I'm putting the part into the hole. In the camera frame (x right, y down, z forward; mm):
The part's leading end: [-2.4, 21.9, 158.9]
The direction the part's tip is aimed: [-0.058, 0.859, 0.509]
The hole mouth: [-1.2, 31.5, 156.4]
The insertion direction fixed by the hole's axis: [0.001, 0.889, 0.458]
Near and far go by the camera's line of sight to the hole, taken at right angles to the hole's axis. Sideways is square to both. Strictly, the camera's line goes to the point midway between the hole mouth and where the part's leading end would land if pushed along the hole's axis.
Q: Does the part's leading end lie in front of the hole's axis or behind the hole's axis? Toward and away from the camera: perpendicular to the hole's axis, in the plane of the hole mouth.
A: Behind

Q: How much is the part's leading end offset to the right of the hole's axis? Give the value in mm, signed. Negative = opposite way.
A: -1.0

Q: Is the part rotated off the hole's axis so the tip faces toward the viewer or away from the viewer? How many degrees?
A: Away, 3°

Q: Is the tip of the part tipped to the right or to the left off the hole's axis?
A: Left
